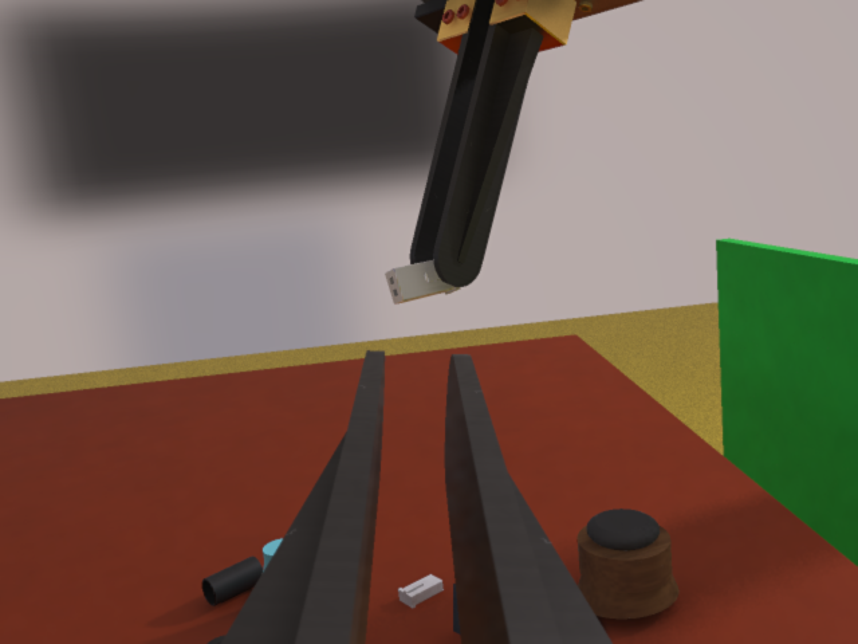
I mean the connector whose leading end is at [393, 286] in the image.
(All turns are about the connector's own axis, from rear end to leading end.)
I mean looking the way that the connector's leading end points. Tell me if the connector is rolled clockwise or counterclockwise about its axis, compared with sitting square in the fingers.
Clockwise
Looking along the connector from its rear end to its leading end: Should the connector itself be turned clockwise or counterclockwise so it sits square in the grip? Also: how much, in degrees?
Counterclockwise, 18°
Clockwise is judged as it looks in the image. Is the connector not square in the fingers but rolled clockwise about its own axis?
No
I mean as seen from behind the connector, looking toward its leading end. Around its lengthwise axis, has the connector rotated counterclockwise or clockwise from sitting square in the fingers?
Clockwise
